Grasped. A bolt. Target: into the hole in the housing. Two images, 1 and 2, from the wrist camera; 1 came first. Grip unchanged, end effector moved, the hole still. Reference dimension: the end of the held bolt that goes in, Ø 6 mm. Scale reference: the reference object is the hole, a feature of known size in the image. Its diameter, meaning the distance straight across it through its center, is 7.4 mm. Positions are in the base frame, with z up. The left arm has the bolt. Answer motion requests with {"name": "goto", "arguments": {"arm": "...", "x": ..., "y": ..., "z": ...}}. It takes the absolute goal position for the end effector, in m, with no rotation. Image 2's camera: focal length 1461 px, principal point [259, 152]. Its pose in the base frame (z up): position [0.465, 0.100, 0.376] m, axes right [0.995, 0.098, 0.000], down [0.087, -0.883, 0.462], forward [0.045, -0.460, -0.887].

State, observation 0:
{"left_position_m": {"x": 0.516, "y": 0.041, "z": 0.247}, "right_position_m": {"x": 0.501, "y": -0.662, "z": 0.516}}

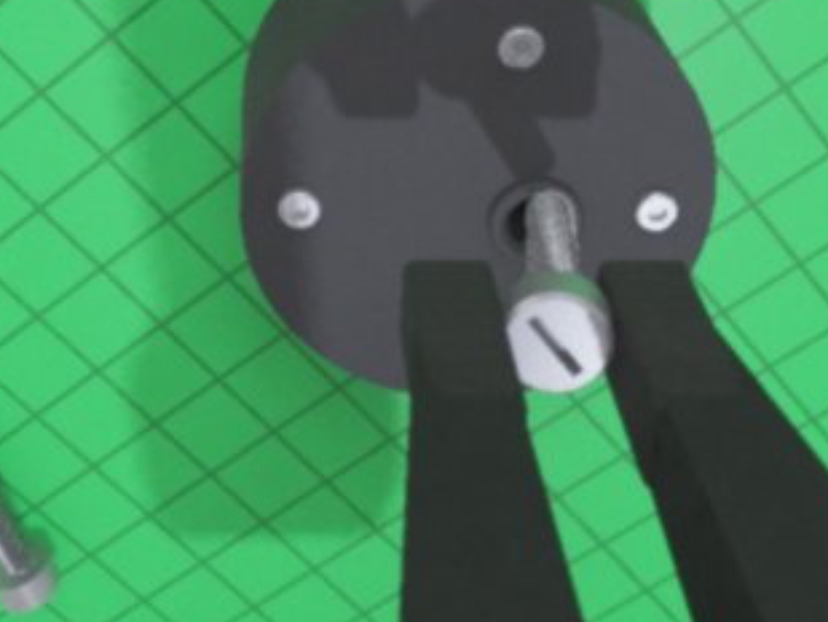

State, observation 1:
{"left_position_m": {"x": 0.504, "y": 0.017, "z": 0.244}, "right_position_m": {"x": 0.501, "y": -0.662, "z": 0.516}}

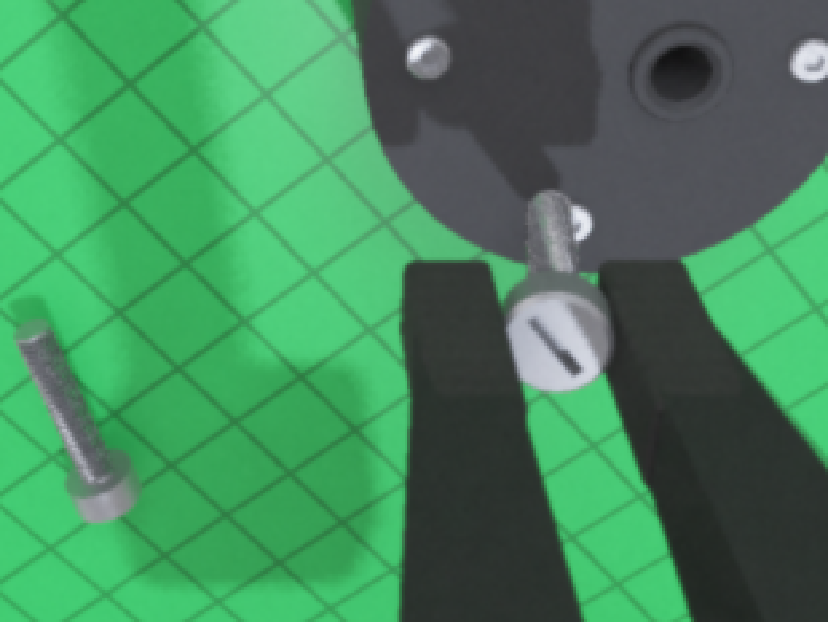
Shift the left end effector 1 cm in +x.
{"name": "goto", "arguments": {"arm": "left", "x": 0.514, "y": 0.017, "z": 0.244}}
